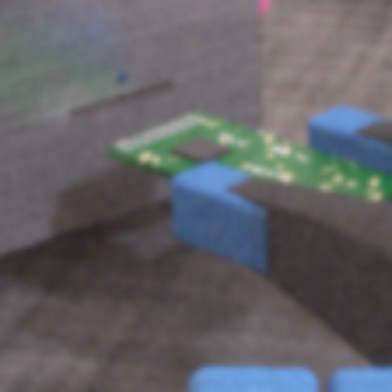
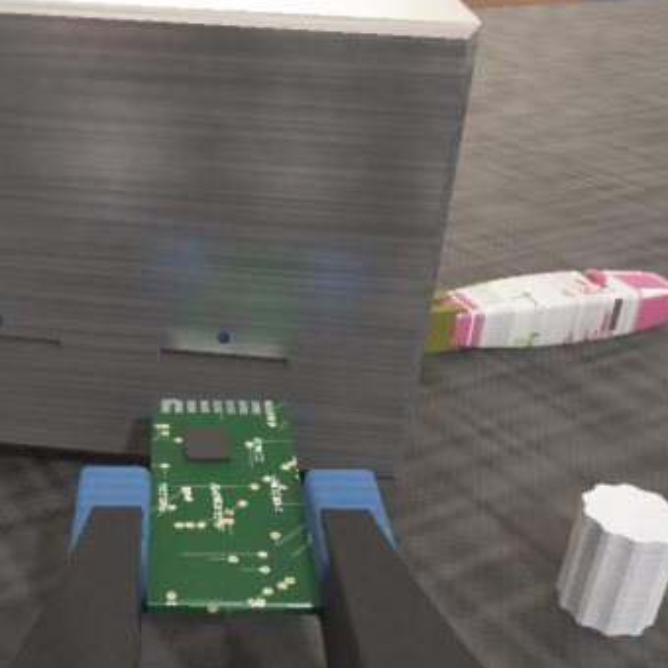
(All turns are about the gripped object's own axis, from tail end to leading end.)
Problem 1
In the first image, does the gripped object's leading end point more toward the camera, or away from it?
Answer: away
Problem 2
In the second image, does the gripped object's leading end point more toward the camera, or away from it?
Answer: away
